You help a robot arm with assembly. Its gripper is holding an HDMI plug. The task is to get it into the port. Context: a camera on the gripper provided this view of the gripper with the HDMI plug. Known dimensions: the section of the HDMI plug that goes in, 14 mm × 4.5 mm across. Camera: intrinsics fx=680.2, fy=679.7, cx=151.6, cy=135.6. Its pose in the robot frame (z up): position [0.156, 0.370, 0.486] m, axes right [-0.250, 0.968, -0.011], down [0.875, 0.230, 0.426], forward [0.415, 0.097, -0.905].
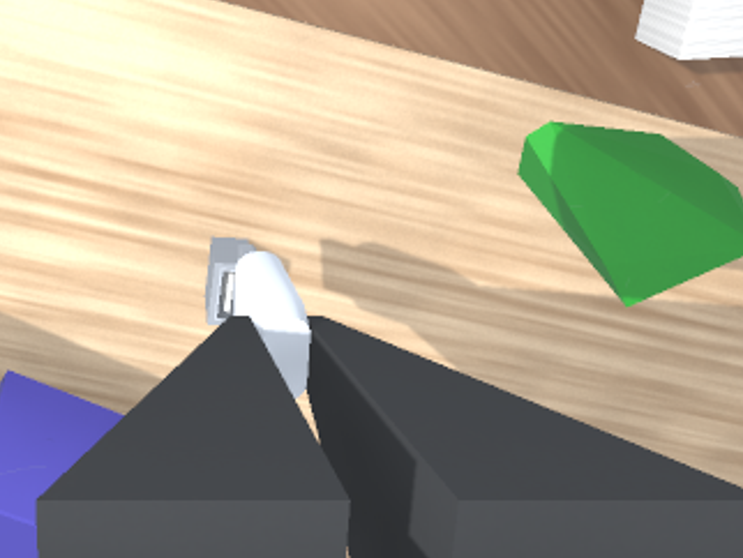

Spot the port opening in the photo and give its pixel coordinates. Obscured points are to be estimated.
(229,295)
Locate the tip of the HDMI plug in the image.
(248,273)
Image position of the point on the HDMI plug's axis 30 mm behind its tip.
(282,354)
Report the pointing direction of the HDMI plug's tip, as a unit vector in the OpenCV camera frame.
[-0.07, -0.27, 0.96]
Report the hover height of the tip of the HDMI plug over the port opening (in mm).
11.8 mm
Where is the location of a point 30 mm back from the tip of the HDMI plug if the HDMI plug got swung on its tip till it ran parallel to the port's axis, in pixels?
(268,376)
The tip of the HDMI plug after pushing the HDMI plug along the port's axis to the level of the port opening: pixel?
(242,242)
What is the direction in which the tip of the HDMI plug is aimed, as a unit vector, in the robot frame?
[0.17, -0.03, -0.98]
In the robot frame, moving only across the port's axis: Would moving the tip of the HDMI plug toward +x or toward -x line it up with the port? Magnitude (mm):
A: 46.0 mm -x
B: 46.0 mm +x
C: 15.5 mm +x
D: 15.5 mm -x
C
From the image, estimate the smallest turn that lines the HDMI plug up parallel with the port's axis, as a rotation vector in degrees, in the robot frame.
[2, 10, 0]
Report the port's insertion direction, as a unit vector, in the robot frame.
[0.00, 0.00, -1.00]
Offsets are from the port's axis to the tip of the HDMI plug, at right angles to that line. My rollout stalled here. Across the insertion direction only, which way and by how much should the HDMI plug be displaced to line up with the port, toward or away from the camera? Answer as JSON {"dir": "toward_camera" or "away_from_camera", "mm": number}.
{"dir": "away_from_camera", "mm": 14.7}
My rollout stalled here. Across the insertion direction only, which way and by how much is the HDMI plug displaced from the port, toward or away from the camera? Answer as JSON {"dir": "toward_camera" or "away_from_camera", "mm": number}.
{"dir": "toward_camera", "mm": 14.7}
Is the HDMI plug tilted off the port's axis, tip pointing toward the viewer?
No
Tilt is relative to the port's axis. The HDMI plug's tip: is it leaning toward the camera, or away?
away
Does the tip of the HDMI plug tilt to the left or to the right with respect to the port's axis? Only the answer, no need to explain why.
Left
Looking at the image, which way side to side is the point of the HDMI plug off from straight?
Left
